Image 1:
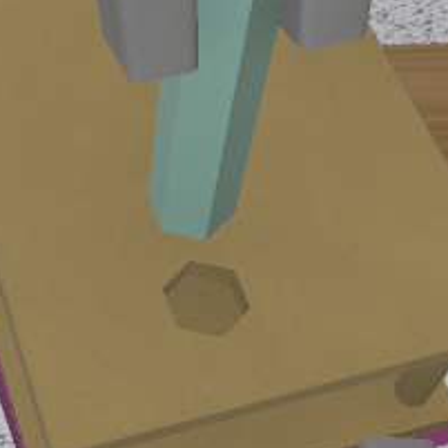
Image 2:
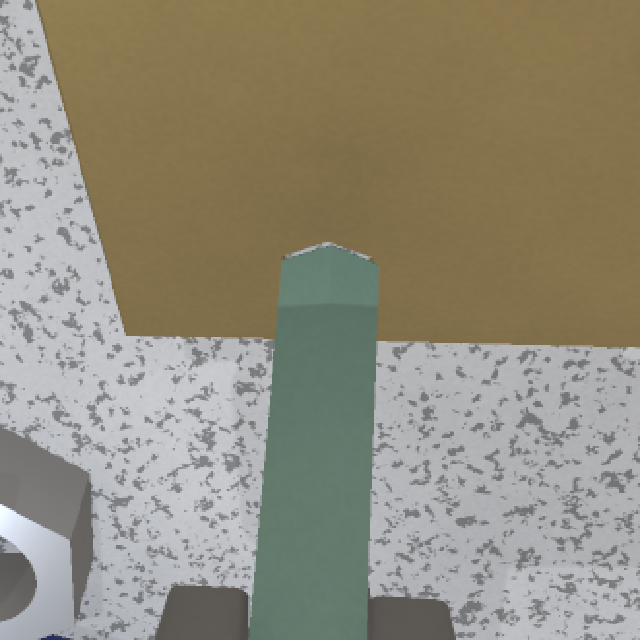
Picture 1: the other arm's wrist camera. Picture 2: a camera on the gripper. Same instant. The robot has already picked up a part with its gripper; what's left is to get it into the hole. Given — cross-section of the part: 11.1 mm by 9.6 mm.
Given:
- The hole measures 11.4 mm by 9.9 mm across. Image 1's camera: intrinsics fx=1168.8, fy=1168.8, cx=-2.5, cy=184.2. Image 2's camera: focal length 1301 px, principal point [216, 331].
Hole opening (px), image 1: [206, 298]
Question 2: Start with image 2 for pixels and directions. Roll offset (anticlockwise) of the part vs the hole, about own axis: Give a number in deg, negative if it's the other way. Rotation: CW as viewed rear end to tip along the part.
-2
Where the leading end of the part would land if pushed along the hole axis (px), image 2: [332, 219]
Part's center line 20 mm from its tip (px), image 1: [206, 112]
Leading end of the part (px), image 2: [330, 273]
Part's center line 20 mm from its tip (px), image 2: [319, 449]
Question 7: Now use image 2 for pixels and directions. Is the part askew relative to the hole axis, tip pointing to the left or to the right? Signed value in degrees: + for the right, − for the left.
1
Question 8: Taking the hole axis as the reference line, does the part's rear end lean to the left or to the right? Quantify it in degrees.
Left, 1°
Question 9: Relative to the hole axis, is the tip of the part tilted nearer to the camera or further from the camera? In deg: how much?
Further, 2°
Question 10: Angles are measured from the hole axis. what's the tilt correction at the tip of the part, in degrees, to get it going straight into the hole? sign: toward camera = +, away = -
+2°
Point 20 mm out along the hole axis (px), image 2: [321, 435]
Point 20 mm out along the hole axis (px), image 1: [228, 219]
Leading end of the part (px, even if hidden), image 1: [190, 206]
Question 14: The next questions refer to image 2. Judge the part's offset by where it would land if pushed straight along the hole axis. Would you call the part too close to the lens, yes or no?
Yes
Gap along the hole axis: 6.8 mm
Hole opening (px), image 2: [327, 272]
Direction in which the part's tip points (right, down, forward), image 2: [0.10, -0.83, 0.54]
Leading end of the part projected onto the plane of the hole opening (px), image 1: [184, 233]
